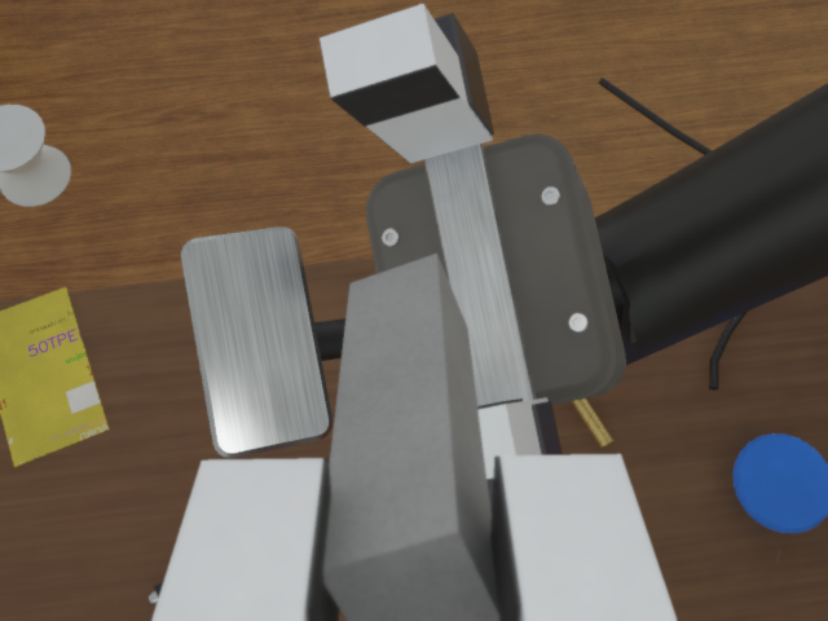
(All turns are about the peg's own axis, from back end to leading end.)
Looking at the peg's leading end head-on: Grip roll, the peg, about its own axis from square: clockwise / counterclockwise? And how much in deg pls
Clockwise, 20 deg
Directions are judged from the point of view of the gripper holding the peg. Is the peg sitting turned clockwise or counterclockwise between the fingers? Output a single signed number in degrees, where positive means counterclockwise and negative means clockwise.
20
